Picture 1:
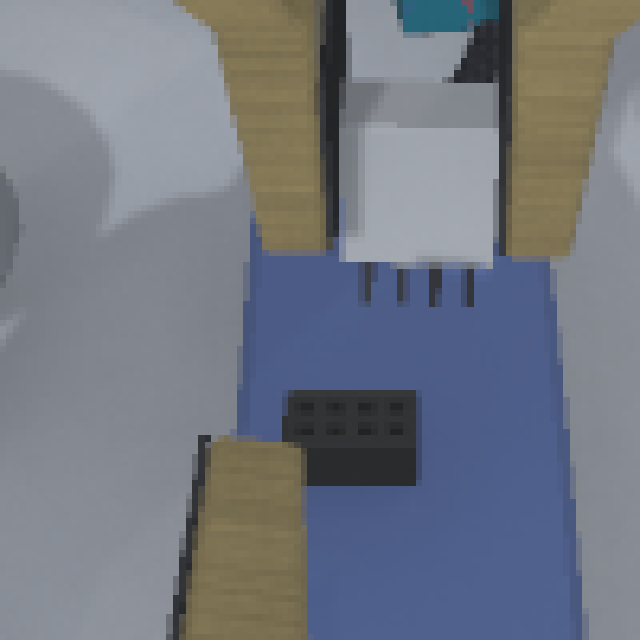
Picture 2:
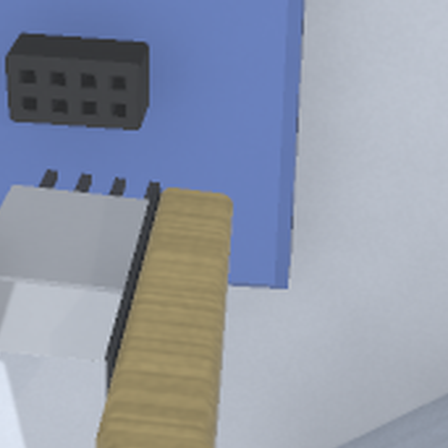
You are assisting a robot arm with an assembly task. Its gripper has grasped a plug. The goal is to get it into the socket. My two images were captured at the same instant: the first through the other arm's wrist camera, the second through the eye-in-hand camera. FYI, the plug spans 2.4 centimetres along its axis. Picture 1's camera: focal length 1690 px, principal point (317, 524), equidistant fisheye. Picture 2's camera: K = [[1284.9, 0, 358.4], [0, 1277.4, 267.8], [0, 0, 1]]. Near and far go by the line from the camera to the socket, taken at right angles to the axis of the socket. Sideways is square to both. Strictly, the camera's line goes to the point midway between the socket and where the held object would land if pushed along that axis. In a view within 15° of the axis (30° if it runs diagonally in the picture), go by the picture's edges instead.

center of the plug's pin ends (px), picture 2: (103, 195)
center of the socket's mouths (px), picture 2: (73, 94)
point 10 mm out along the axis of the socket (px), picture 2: (54, 131)
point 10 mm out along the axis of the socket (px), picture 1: (349, 357)
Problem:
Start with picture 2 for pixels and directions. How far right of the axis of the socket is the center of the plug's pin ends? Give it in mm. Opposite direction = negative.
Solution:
7.3
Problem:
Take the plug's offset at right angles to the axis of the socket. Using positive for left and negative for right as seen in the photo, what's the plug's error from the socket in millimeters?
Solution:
-7.3 mm
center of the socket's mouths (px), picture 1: (351, 417)
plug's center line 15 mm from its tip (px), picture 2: (73, 268)
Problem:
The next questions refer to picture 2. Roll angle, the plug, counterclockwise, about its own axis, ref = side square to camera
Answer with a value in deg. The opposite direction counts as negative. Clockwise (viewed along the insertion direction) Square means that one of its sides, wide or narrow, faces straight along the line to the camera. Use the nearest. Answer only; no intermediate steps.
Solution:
18
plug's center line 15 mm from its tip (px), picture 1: (419, 179)
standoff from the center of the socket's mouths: 21.4 mm
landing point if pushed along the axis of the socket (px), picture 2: (136, 109)
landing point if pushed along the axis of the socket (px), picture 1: (415, 425)
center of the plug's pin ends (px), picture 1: (418, 290)
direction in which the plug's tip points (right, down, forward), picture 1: [0.03, 0.63, 0.77]
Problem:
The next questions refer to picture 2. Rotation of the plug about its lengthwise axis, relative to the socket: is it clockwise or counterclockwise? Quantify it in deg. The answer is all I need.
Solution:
3° clockwise
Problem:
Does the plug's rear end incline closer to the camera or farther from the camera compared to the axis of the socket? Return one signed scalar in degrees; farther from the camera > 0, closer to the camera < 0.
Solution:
-1
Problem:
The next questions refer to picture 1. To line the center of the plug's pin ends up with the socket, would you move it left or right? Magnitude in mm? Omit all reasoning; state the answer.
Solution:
7.4 mm left
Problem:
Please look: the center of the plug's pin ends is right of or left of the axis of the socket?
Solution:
right
